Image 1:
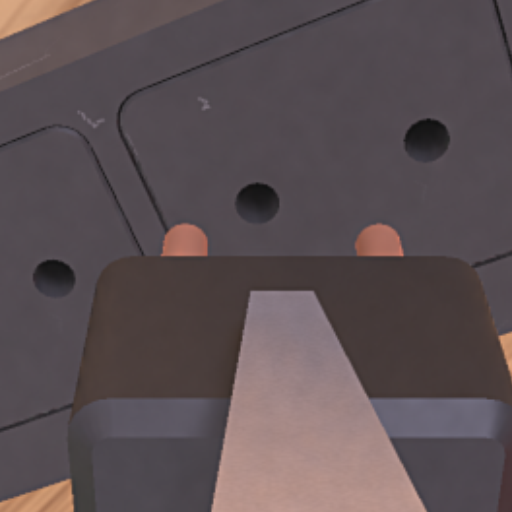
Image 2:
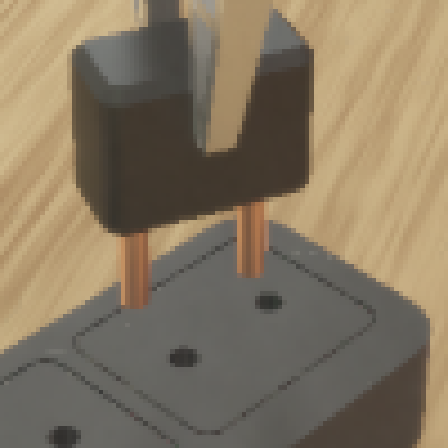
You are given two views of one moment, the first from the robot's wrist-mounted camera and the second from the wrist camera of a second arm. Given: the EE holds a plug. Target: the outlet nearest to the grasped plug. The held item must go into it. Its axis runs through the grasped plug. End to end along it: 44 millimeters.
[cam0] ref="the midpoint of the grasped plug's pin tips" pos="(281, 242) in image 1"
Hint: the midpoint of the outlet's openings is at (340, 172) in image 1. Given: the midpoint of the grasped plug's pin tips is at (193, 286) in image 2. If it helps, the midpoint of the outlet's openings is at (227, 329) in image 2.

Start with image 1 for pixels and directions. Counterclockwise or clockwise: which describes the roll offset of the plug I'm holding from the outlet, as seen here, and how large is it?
Clockwise, 22°.
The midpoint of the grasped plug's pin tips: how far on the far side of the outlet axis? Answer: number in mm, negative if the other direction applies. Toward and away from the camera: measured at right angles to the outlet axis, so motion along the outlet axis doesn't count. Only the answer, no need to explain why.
1.2
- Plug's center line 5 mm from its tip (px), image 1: (282, 264)
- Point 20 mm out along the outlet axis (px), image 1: (353, 257)
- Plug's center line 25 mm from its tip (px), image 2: (193, 154)
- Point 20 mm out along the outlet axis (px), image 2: (228, 229)
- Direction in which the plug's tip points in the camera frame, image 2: [-0.07, 0.83, 0.55]
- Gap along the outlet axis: 12.5 mm
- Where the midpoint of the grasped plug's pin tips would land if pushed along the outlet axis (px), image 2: (194, 348)
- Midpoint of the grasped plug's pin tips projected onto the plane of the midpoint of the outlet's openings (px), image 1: (278, 191)
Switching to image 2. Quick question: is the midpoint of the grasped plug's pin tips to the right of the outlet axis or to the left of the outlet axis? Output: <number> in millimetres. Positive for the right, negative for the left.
-5.2
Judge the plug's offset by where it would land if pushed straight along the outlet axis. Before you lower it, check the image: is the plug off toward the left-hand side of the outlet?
Yes
